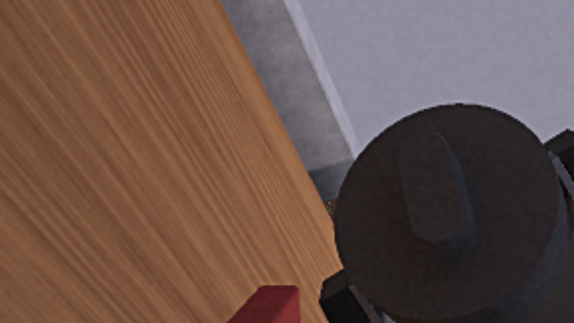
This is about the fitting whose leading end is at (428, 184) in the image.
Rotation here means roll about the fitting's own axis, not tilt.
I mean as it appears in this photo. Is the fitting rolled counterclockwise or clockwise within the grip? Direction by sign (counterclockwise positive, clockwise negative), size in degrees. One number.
-15
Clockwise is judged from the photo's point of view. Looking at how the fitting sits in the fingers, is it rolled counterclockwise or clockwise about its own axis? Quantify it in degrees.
Clockwise, 15°
